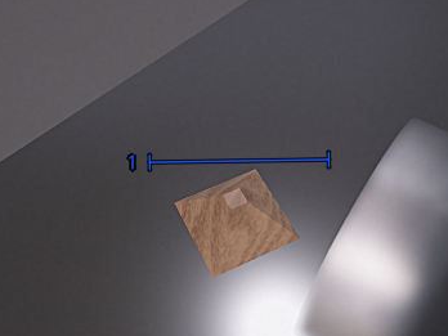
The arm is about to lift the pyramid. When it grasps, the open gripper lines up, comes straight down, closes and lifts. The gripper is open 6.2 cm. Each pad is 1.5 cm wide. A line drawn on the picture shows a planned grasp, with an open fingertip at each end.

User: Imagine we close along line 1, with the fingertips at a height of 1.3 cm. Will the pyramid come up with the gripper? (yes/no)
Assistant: no
